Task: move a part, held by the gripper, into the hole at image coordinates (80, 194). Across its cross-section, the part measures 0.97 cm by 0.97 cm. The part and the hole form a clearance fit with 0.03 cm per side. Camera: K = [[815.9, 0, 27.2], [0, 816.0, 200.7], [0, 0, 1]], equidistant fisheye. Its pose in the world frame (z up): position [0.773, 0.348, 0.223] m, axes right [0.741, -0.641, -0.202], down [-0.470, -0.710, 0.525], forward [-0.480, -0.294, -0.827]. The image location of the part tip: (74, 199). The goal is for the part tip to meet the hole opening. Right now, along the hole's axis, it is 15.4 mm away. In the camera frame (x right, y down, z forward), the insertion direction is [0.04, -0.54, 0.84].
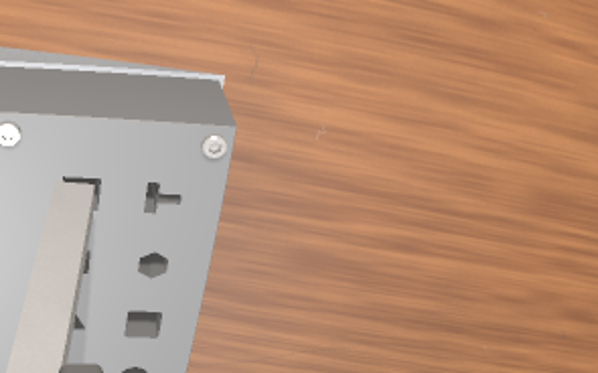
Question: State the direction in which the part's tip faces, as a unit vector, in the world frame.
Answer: [-0.03, 0.03, -1.00]
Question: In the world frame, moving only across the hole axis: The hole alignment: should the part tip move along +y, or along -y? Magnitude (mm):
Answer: 7.5 mm -y
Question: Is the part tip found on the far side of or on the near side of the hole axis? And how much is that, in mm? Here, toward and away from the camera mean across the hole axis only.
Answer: 8.2 mm to the near side
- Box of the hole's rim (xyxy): [60, 176, 101, 211]
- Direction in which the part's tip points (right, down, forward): [0.16, -0.54, 0.83]
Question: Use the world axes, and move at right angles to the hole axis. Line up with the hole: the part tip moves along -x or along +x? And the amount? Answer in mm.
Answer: 3.8 mm -x
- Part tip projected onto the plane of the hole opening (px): (74, 168)
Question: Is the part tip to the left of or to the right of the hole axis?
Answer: Left
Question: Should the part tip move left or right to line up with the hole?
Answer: Right
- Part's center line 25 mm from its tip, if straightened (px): (75, 259)
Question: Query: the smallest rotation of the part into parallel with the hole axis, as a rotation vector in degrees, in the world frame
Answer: [4, 5, 0]
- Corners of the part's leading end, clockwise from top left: (55, 181), (94, 184), (93, 217), (54, 213)
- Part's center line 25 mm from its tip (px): (61, 258)
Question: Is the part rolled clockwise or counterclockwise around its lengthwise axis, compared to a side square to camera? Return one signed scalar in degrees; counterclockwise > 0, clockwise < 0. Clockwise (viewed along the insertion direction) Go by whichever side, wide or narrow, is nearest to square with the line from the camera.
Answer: +8
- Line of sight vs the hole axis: 32 deg
